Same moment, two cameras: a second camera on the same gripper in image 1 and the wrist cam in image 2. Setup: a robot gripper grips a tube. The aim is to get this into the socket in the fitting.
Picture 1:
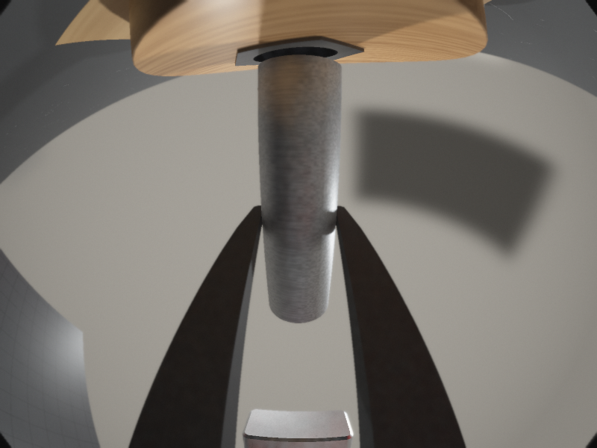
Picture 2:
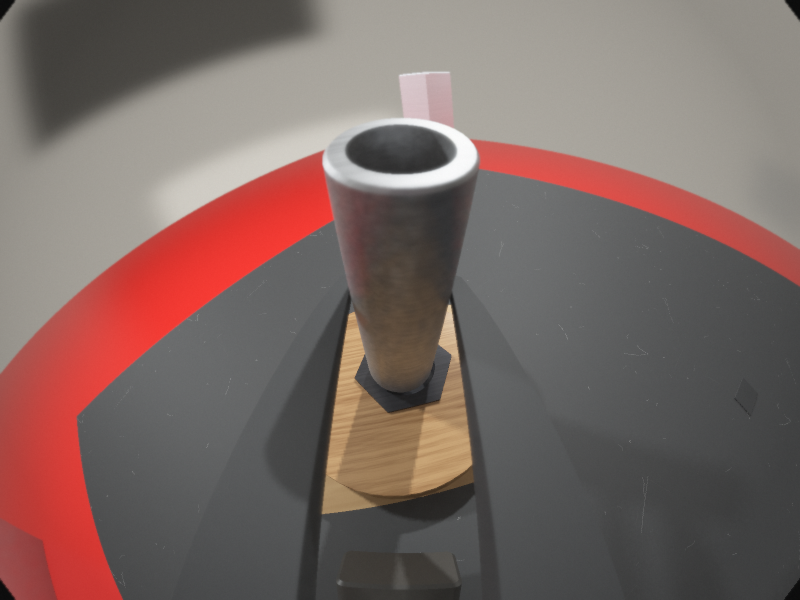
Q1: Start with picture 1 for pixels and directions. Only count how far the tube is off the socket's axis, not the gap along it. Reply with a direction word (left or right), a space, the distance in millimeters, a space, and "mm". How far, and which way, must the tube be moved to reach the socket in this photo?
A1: left 1.4 mm
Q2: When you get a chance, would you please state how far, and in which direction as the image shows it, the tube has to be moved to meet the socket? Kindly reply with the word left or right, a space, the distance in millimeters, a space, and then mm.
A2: left 1.4 mm
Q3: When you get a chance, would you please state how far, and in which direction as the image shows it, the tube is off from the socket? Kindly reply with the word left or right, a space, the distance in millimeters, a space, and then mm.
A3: right 1.4 mm
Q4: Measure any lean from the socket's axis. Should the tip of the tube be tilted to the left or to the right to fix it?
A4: The tip should be tilted to the left.
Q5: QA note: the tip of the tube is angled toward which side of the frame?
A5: Right
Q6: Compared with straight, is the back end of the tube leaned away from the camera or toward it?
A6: Toward the camera
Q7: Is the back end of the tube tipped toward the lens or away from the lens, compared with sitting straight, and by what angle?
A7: Toward the lens, 9°
